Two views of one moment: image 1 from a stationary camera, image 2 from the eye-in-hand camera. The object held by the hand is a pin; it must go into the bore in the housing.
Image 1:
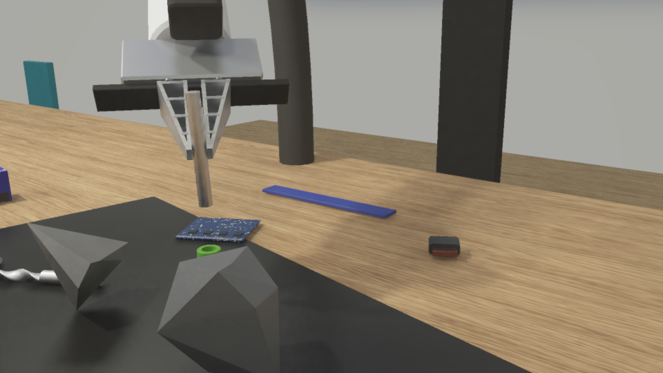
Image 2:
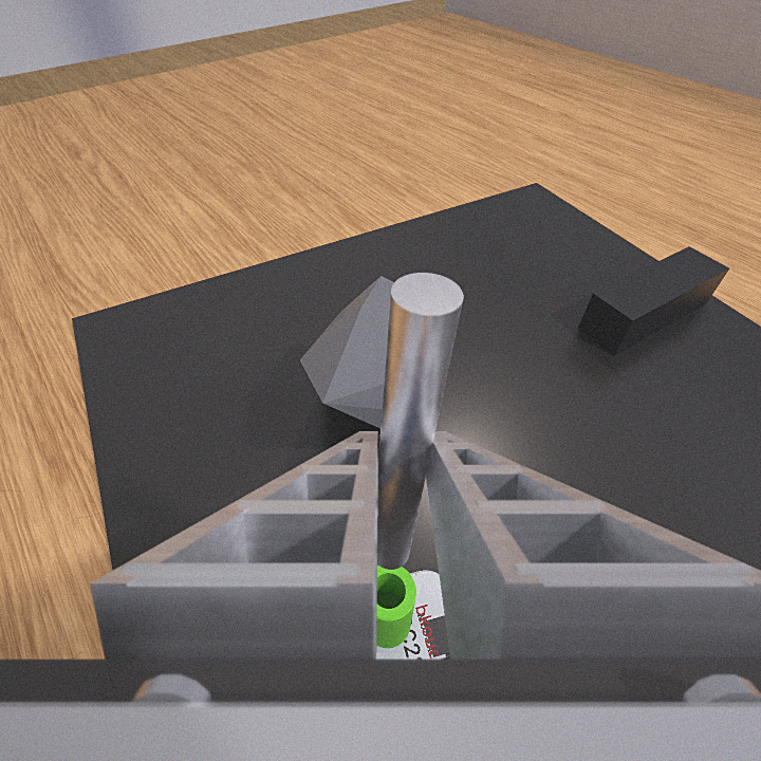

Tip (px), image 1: (205, 205)
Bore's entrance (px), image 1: (208, 248)
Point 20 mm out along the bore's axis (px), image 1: (207, 220)
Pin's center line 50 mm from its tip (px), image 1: (197, 131)
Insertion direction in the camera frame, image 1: [0.01, 0.96, 0.27]
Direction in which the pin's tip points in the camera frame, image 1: [0.04, 0.94, 0.33]
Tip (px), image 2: (390, 550)
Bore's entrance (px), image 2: (388, 590)
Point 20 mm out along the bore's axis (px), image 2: (389, 565)
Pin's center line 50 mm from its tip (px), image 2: (409, 418)
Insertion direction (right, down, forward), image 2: [0.00, 0.65, 0.76]
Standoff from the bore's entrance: 31 mm
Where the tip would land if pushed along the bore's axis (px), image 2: (388, 591)
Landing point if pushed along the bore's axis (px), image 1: (208, 248)
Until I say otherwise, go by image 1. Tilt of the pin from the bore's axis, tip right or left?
Right
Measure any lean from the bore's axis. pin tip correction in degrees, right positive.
-2.6
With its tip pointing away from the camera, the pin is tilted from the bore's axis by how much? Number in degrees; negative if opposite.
3.1
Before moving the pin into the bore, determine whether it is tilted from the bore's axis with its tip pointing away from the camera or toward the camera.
Away
